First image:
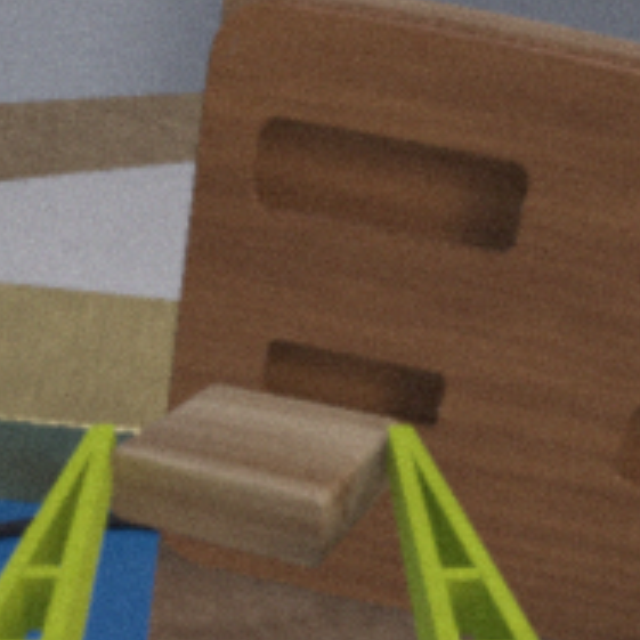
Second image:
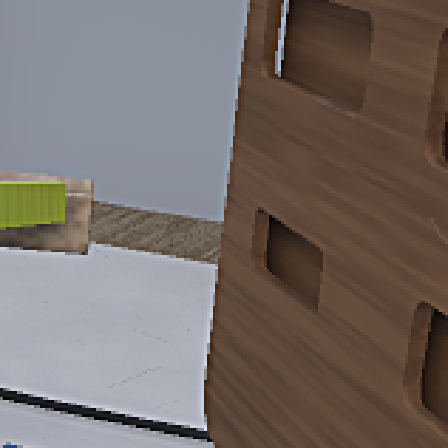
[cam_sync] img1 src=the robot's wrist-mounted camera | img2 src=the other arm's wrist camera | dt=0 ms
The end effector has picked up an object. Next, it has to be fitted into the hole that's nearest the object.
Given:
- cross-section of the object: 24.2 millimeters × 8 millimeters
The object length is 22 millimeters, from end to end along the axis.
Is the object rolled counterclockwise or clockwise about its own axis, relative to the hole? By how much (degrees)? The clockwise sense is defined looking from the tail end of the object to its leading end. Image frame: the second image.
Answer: Counterclockwise, 7 deg

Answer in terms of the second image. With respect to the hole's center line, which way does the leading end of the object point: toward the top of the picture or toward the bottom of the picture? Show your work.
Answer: Leading end at (90, 215)
10 mm back along its center line: (15, 208)
If it were straight, that would be at (17, 213)
The difference has a component of 5.6 px toward the top of the picture
At about 7.58 px/mm, that's 5.6 / 7.58 = 0.7 mm
Its tail end leans asin(0.7 / 10) = 4° that way, so its leading end points toward the bottom of the picture
So: Down

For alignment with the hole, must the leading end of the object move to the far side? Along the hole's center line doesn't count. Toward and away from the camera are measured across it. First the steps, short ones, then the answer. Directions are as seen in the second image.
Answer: The second image: leading end at (90, 215), hole at (285, 259)
The first image: leading end at (300, 432), hole at (352, 385)
Let g be the gap along the axis, d the offset away from the second image's camera, and s the offset downward in the second image
s ≈ -5.4 mm
In the second image it looks 25.8 mm out along the axis: 0.93 g + 0.38 d + 0.01 s = 25.8
In the first image it looks -4.1 mm across the axis (right is positive): -0.94 d + 0.35 s = -4.1
Solving: g = 26.8 mm, d = 2.4 mm
So: No

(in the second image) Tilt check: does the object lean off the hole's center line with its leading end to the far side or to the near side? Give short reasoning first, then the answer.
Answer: If it were straight, the object would be seen about 75° from end-on
It's seen about 89° from end-on
Its tail end leans 89 - 75 = 14° to the far side, so its leading end points to the near side
So: Near side
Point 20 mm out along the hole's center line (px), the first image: (332, 448)
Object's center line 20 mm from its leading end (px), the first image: (220, 500)
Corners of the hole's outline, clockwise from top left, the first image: (267, 337), (448, 374), (435, 433), (258, 396)
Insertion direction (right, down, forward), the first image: [0.21, -0.40, 0.89]
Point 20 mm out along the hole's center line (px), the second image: (144, 257)
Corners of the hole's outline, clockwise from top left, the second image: (256, 205), (325, 251), (316, 319), (249, 267)
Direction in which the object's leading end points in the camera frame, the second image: [1.00, 0.10, 0.00]
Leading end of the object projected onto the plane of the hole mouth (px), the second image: (279, 220)
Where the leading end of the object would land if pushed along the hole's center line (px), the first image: (332, 349)
